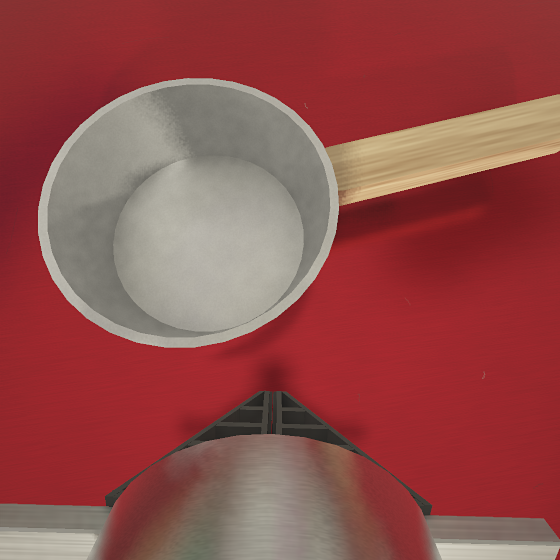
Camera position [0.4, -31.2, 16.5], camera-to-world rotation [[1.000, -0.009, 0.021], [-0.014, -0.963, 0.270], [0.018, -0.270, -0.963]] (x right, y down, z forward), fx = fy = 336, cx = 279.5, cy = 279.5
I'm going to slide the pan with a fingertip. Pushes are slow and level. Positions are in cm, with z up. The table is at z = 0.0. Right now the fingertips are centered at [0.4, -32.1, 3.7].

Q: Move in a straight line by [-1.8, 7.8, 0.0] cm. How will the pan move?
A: It slides along with almost no turn.

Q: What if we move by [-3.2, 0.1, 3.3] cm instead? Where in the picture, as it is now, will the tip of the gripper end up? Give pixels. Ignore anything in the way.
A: [151, 407]
